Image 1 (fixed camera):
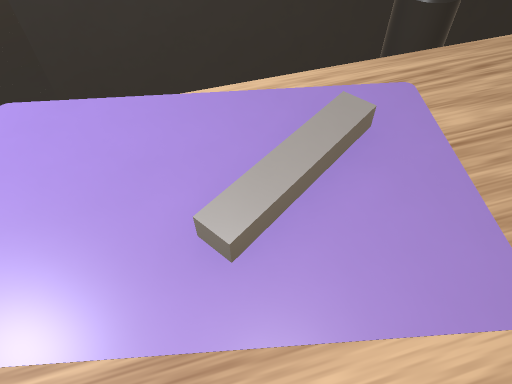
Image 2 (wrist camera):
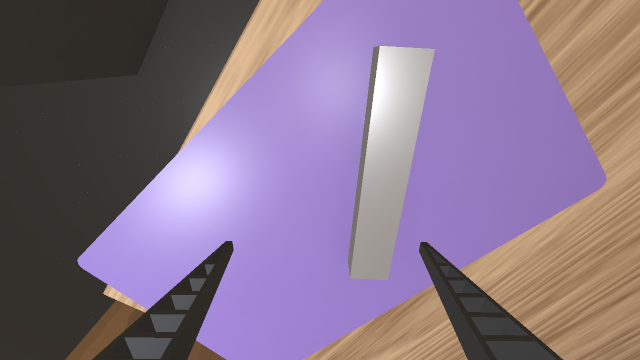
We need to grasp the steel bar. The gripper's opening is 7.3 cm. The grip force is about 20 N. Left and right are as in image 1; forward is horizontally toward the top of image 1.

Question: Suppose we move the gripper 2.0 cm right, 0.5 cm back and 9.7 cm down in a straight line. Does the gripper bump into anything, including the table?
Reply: No.
